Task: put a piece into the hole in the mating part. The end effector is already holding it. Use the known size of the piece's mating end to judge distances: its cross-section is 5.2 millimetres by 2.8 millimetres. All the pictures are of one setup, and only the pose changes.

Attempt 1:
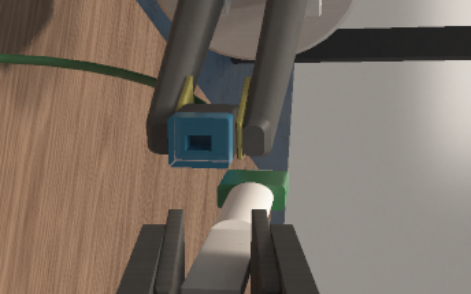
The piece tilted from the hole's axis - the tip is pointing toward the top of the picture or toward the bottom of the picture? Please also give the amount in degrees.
0.0°
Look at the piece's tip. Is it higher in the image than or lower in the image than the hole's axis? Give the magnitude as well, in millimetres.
Lower, 5.7 mm
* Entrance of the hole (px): (198, 142)
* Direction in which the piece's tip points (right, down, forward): [0.13, -0.18, 0.97]
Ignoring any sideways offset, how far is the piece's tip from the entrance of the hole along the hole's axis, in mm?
Hard to tell from nearly end-on: probably 3 to 26 mm. A look from the side would help.

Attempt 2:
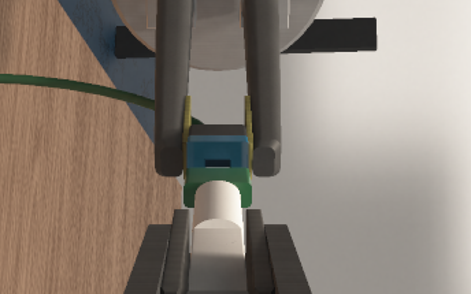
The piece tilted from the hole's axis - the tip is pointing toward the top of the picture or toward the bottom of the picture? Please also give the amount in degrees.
0.0°
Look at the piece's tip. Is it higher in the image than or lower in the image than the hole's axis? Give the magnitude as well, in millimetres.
0.0 mm
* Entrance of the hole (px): (217, 166)
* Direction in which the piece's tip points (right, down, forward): [0.00, -0.19, 0.98]
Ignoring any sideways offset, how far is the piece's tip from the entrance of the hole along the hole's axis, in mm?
Hard to tell from nearly end-on: probably 2 to 25 mm. A look from the side would help.

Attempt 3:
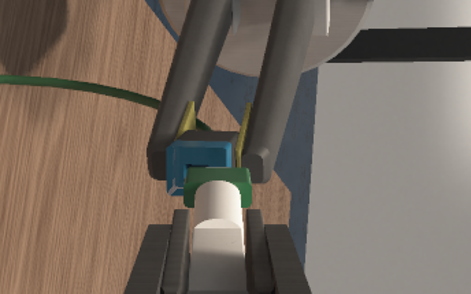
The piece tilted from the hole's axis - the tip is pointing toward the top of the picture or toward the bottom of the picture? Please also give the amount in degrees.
Up, 0.3°
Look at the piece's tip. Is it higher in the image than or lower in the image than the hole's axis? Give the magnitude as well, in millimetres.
Higher, 1.7 mm
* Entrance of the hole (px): (196, 172)
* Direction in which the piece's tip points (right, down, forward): [0.00, -0.19, 0.98]
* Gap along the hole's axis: 7.3 mm

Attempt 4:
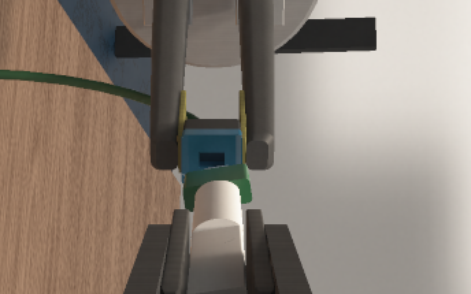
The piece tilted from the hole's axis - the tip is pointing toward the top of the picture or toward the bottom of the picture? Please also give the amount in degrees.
0.0°
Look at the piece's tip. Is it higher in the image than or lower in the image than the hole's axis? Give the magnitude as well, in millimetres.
Lower, 0.7 mm
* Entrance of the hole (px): (211, 159)
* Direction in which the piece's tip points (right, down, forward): [0.00, -0.19, 0.98]
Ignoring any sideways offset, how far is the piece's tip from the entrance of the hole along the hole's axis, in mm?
Hard to tell from nearly end-on: probably 7 to 30 mm. A look from the side would help.

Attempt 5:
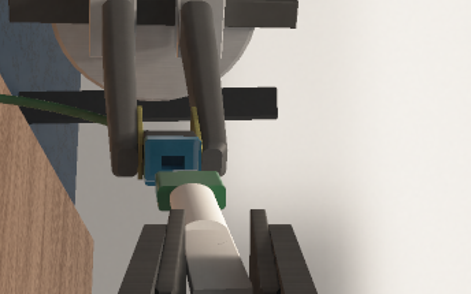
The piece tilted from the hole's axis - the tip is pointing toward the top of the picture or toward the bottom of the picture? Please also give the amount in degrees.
Up, 3.5°
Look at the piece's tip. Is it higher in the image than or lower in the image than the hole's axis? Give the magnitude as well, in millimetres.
Higher, 0.8 mm
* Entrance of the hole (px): (173, 162)
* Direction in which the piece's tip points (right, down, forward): [-0.10, -0.18, 0.98]
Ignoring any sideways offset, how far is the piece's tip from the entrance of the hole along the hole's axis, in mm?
Hard to tell from nearly end-on: probably 24 to 49 mm. A look from the side would help.

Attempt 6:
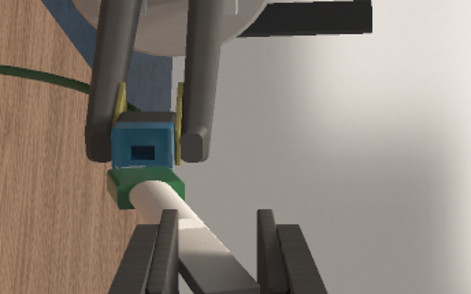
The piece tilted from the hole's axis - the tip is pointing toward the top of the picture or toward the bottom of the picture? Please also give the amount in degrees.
Down, 0.5°
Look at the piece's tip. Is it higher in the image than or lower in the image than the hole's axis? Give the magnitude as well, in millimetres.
Lower, 1.3 mm
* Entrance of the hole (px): (141, 152)
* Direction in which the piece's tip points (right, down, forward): [-0.26, -0.20, 0.95]
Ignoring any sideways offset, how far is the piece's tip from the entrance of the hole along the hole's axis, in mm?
Hard to tell from nearly end-on: probably 10 to 33 mm. A look from the side would help.

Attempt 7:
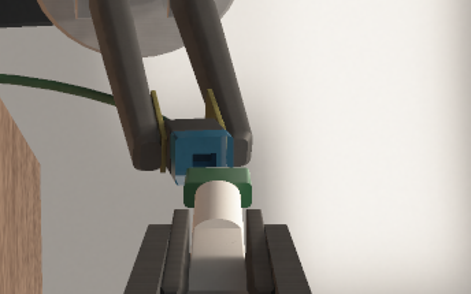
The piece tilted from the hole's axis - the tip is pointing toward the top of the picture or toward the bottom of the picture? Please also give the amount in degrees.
Down, 2.0°
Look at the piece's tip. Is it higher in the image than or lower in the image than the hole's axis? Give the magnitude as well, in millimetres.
Higher, 1.7 mm
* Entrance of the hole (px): (204, 160)
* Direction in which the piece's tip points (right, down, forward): [0.00, -0.19, 0.98]
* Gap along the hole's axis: 17.9 mm
